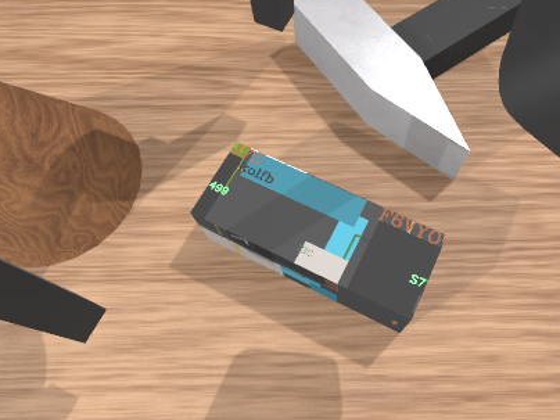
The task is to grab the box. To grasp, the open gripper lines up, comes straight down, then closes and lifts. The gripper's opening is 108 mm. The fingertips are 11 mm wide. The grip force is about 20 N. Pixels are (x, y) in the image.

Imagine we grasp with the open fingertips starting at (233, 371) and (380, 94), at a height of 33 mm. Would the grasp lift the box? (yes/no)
no
